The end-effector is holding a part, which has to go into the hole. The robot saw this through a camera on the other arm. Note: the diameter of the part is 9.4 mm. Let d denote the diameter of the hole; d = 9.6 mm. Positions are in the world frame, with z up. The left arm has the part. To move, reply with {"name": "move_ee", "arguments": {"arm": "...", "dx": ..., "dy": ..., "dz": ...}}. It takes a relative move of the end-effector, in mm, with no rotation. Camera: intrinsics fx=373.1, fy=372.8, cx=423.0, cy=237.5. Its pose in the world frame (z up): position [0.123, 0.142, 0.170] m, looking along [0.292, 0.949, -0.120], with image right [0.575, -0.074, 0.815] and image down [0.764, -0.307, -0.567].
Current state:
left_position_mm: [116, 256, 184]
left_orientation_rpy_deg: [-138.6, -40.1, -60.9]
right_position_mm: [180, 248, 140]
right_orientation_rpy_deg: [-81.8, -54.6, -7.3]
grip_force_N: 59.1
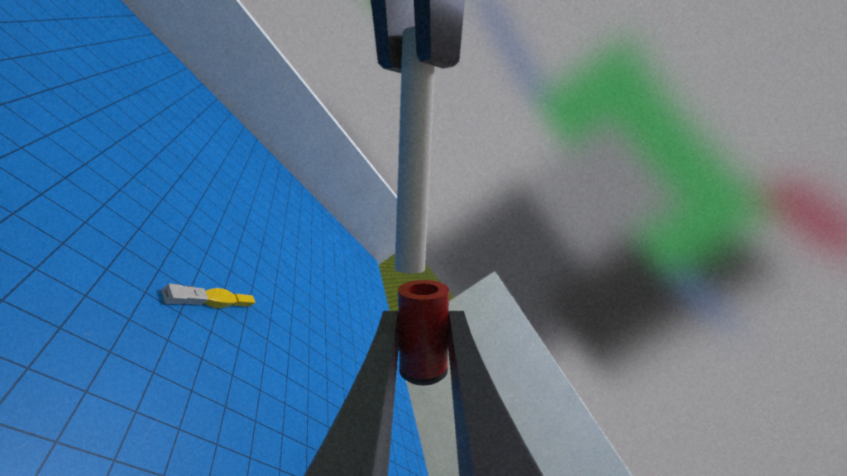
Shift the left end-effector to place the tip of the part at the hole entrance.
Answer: {"name": "move_ee", "arguments": {"arm": "left", "dx": 8, "dy": -1, "dz": 0}}

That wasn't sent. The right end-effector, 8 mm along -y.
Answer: {"name": "move_ee", "arguments": {"arm": "right", "dx": 0, "dy": -8, "dz": 0}}
